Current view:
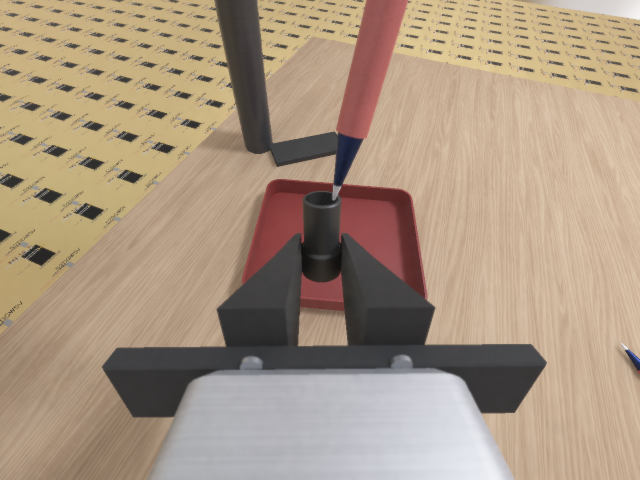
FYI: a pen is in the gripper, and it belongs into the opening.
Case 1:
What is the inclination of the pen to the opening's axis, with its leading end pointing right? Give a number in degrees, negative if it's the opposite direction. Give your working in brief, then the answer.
Leading end at [333, 199]
50 mm back along its center line: [375, 44]
If it were straight, that would be at [339, 39]
The difference has a component of 36.5 px right
At about 3.51 px/mm, that's 36.5 / 3.51 = 10.4 mm
Its back end leans asin(10.4 / 50) = 12° that way, so its leading end points left
Answer: -12

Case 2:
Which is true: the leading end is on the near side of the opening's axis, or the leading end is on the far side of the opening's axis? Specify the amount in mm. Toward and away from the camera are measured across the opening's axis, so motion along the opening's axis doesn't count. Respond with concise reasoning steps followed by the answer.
Leading end at [333, 199], opening at [321, 198]
Gap along the axis ≈ 0.3 mm
Pushed straight in, it lands at [333, 200]
Its miss has a component of 1.6 px to the near side
Scale that way ≈ 1.09 px/mm
Offset = 1.6 / 1.09 = 1.5 mm
Answer: Near side, 1.5 mm
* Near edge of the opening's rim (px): [321, 205]
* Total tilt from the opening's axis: 12°
